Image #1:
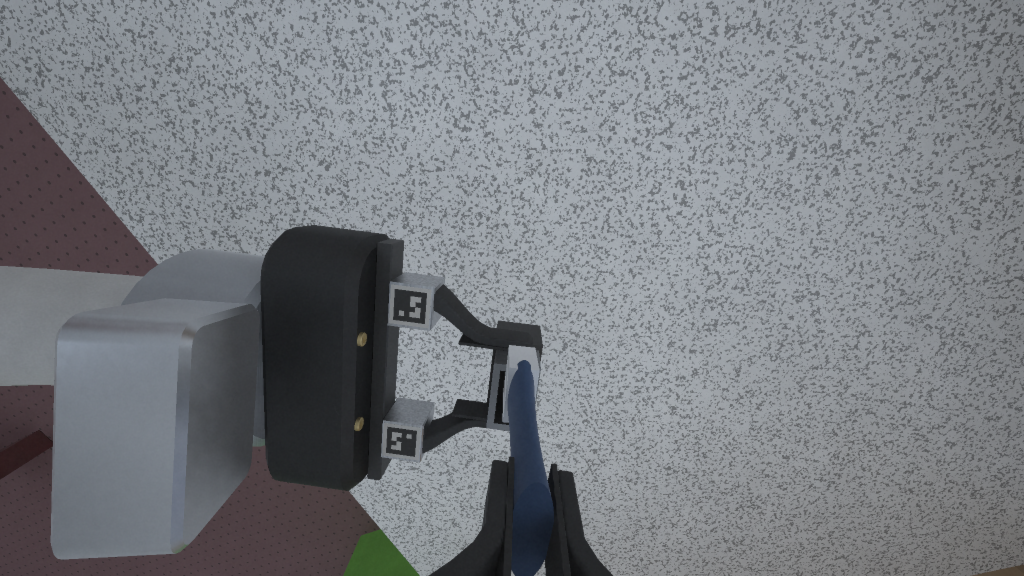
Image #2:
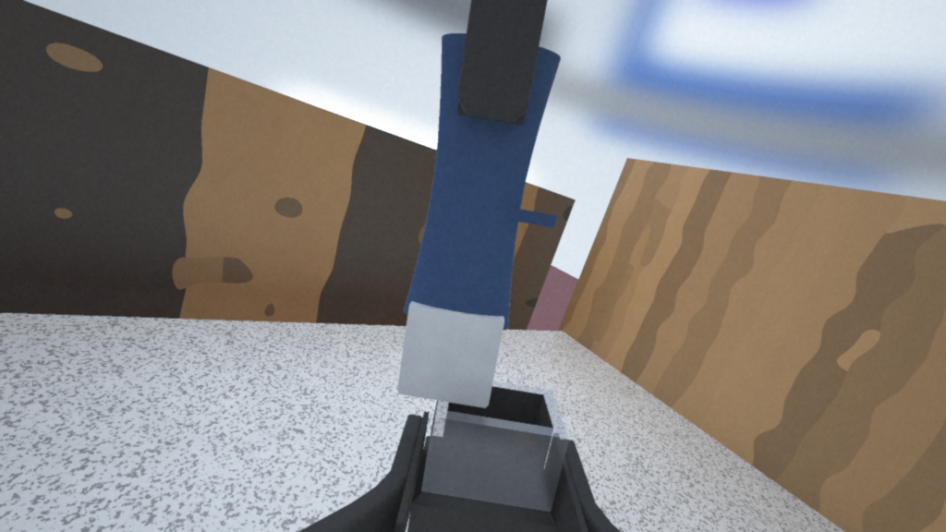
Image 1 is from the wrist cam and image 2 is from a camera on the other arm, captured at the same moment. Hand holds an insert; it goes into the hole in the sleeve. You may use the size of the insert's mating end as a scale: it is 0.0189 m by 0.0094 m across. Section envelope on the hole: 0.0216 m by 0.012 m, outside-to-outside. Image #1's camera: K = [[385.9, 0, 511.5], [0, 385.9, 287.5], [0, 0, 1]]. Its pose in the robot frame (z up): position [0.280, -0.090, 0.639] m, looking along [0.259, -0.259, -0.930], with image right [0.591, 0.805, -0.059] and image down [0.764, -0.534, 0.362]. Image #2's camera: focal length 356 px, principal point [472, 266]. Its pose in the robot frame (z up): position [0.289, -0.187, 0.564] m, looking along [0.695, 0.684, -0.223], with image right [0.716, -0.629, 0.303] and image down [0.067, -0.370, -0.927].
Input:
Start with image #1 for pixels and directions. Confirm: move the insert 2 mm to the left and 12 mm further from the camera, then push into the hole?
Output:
No. Swing the insert's tail end 2° to the left, pivoting on its tip. Then make that move, and guide it straight in.
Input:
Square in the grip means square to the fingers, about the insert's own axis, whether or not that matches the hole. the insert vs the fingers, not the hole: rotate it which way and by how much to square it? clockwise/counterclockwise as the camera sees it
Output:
clockwise, 3°
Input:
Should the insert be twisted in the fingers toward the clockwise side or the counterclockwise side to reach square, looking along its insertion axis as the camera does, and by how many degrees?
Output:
the clockwise side, 3 degrees
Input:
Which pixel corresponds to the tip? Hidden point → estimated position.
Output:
[518, 369]
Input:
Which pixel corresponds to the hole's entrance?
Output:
[513, 399]
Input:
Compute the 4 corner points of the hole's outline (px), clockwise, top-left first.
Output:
[500, 370], [533, 374], [525, 427], [493, 423]
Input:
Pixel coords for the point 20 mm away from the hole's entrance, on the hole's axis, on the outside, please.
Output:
[511, 431]
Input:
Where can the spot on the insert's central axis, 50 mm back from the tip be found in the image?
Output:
[525, 463]
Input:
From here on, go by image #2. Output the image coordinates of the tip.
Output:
[444, 389]
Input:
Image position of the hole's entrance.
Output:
[499, 402]
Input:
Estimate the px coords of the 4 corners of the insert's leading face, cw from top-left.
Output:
[407, 373], [484, 386], [485, 408], [399, 394]
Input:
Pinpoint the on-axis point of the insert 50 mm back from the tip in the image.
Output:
[483, 155]
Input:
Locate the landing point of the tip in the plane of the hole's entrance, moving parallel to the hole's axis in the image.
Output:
[444, 391]
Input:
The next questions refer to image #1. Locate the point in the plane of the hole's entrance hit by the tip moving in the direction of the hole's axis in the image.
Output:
[518, 369]
